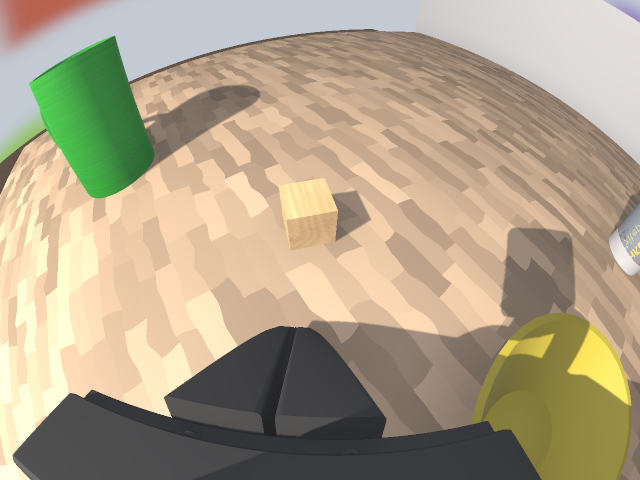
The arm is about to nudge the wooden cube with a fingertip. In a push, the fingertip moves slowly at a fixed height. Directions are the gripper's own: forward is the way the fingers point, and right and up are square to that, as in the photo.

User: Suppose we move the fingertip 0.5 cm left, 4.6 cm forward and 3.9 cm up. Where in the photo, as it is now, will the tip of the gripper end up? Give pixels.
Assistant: (294, 222)

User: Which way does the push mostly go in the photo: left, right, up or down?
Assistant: up

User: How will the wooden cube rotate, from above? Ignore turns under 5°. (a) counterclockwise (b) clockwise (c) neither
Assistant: b
